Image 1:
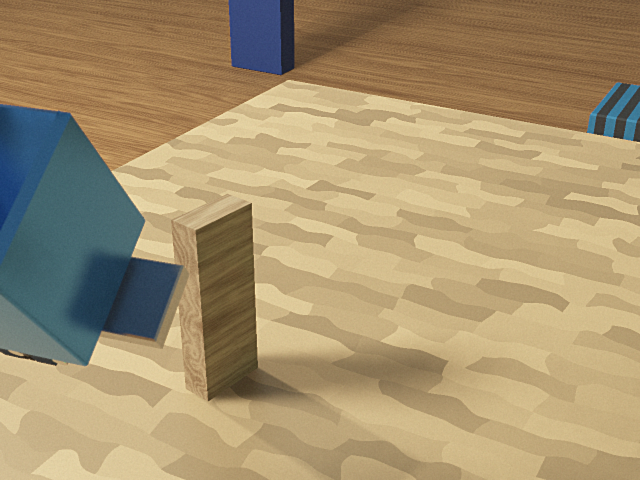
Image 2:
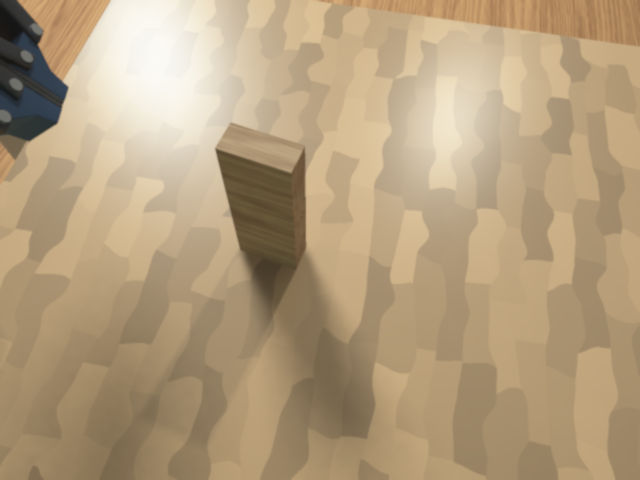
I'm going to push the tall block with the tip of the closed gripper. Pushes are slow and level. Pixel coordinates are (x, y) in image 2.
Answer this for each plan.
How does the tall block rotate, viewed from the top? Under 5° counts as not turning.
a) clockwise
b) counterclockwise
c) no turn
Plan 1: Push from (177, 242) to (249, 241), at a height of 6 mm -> c
